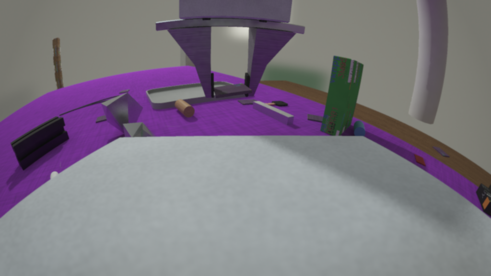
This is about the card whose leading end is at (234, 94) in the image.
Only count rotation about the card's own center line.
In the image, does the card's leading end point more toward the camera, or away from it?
Toward
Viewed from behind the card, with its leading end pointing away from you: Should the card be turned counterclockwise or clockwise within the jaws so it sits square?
Counterclockwise
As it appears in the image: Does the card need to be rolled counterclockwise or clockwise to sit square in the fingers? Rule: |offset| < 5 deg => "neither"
Clockwise
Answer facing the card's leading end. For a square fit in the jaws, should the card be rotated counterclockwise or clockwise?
Clockwise
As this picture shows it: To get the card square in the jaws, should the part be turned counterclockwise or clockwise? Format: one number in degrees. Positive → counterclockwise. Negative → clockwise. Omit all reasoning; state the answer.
-7
